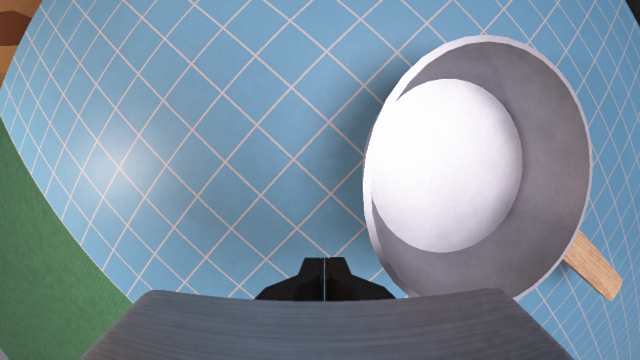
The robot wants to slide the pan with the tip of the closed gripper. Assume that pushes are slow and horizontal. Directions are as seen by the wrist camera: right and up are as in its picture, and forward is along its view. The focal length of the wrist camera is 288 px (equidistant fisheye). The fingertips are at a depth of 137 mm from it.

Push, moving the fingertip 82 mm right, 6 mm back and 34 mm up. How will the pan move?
It slides along with almost no turn.

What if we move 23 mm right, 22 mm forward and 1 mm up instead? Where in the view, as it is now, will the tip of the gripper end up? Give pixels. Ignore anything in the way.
(364, 258)

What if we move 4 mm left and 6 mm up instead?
(315, 262)
